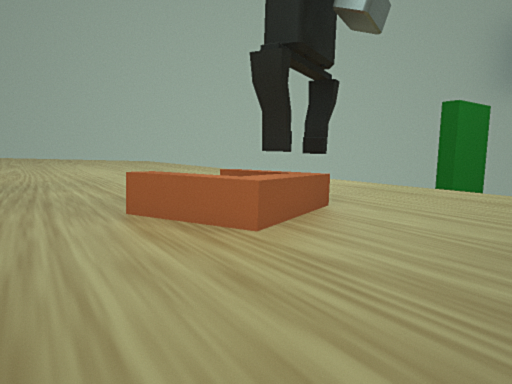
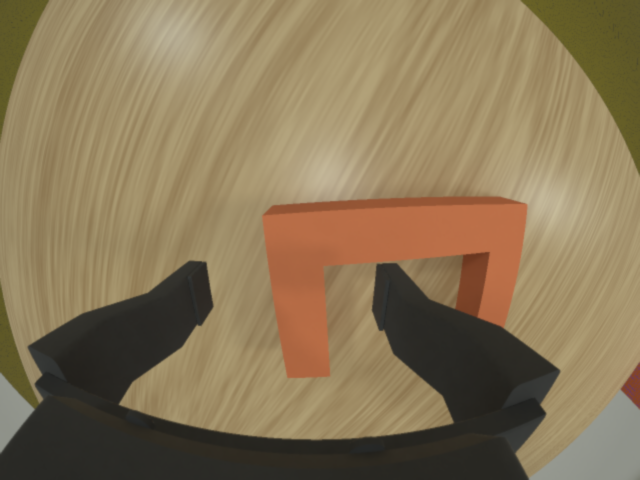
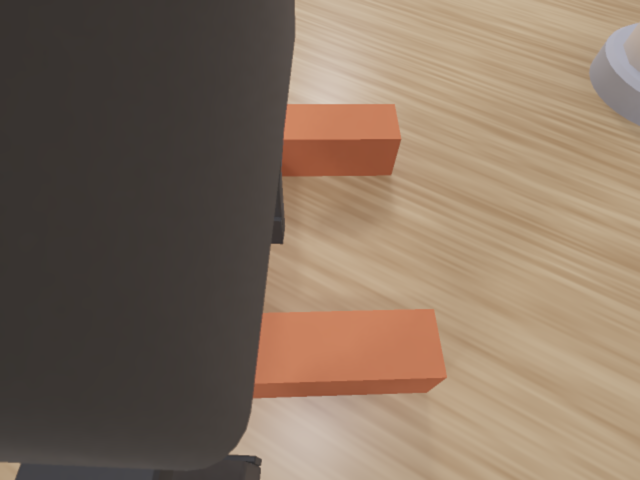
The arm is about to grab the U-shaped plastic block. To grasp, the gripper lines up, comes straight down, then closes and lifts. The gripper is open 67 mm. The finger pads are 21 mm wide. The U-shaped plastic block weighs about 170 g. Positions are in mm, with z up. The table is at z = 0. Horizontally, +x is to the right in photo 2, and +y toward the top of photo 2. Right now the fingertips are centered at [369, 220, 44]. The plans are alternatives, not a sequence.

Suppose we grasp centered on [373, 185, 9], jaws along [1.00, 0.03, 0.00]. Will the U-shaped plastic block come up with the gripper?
Yes.

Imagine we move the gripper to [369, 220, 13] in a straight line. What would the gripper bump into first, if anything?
The U-shaped plastic block

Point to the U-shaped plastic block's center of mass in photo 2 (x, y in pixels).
[405, 270]
